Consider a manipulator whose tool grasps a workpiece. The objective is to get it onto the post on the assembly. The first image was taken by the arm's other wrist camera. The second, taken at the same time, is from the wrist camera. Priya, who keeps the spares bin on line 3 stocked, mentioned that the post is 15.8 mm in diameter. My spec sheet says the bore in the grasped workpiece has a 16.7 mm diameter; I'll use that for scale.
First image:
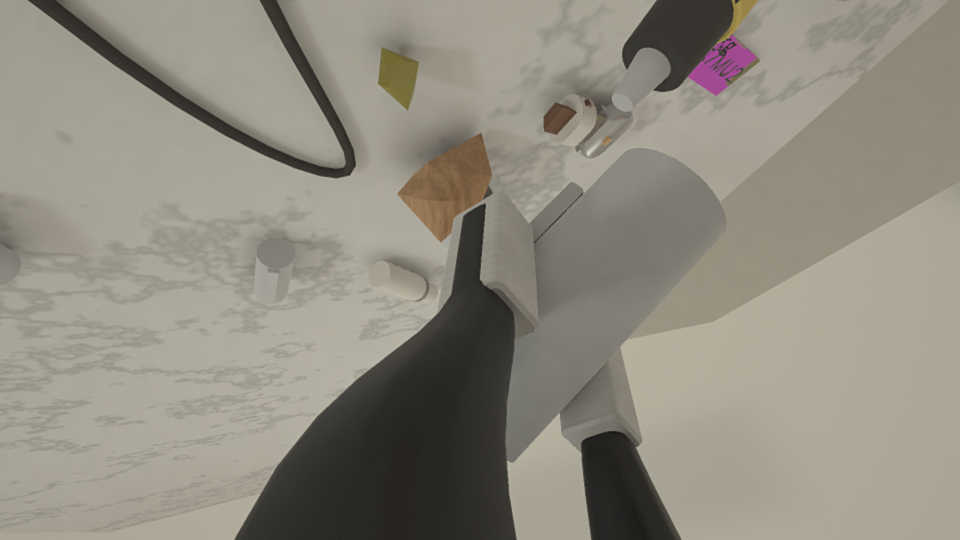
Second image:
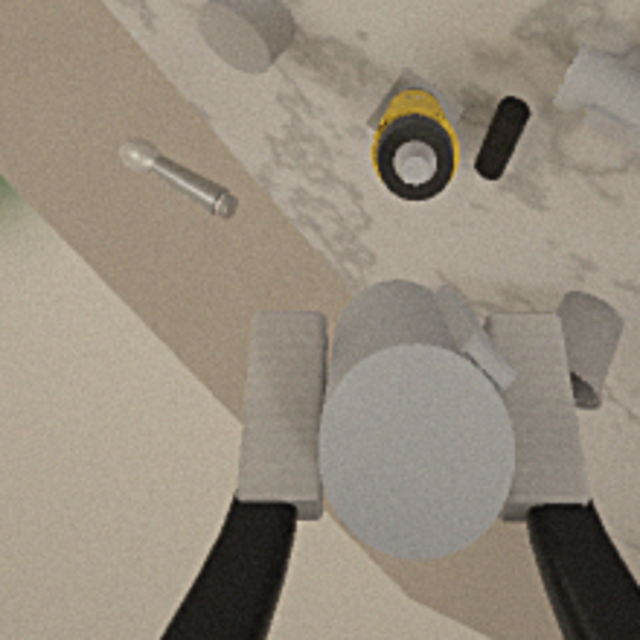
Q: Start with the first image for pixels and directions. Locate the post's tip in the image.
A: (622, 102)
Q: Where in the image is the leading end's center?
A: (669, 194)
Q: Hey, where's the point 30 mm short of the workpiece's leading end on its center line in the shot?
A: (534, 337)
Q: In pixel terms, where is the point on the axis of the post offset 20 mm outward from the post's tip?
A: (563, 176)
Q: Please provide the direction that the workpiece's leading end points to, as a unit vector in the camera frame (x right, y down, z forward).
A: [0.70, -0.70, 0.11]
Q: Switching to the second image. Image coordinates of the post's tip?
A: (415, 170)
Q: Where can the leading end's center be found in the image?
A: (397, 347)
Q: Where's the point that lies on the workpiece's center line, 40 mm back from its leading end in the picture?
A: (413, 435)
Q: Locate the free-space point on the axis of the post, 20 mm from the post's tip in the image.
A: (415, 187)
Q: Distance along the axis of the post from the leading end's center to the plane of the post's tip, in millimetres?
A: 20 mm
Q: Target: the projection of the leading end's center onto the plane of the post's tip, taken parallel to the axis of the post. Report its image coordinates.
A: (399, 308)
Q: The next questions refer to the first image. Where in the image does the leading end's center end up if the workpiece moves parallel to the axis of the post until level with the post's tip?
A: (737, 102)
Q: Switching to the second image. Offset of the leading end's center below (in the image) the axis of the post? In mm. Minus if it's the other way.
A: 23
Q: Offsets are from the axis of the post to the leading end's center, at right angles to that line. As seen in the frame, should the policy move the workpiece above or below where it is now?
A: Above
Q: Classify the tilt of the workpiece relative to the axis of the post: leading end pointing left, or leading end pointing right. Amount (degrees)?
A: left, 3°
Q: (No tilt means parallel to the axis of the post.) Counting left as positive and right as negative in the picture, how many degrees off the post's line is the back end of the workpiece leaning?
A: -3°
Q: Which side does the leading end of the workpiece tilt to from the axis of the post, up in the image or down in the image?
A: down
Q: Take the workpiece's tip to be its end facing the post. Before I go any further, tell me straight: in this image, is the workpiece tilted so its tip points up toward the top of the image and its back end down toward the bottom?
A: No
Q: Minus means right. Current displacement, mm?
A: 3 mm
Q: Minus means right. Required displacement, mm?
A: -3 mm
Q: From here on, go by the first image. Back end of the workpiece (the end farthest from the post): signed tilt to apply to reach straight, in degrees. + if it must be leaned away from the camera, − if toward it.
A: -3°
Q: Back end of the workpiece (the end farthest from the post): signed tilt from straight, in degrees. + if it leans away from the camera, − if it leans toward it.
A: 3°
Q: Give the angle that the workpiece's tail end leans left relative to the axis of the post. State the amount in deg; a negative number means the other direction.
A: 7
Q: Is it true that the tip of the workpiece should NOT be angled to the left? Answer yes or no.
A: no
